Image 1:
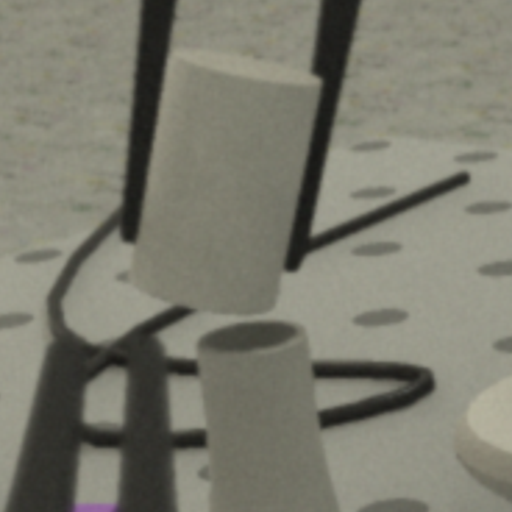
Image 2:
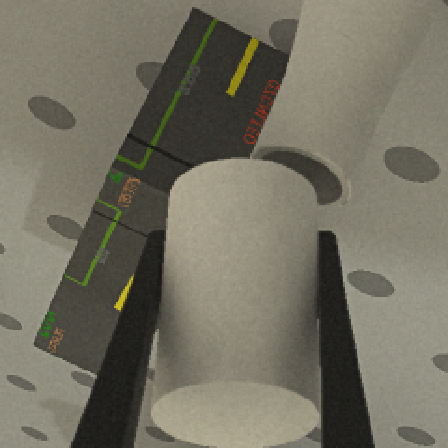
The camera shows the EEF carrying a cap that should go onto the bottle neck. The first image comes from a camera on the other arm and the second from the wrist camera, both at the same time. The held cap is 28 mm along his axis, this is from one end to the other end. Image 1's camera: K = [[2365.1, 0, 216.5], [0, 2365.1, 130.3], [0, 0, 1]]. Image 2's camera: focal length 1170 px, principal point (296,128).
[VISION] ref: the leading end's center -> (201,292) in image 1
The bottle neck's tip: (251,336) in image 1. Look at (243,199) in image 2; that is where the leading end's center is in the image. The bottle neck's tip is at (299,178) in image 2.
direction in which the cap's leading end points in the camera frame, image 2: [0.00, -0.80, 0.60]
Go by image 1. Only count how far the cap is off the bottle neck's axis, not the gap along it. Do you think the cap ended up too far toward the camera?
No
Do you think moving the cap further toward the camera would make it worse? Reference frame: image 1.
No
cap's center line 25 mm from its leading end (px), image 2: (236,391)
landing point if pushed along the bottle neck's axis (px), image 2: (259,161)
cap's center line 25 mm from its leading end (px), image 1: (242,91)
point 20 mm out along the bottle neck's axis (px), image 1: (230,175)
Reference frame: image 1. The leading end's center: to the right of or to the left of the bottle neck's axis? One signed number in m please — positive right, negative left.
-0.0053
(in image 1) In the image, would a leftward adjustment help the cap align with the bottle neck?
No
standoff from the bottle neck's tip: 0.0058 m
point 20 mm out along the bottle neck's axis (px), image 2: (244,316)
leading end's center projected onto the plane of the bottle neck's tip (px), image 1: (207,339)
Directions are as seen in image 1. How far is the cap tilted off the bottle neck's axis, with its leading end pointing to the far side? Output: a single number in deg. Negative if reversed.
-2
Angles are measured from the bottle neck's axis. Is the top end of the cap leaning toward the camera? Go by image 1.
No
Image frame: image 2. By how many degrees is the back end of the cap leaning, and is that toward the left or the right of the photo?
18°, toward the right.
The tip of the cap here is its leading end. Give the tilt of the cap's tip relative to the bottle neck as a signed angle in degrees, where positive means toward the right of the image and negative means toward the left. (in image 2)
-18°
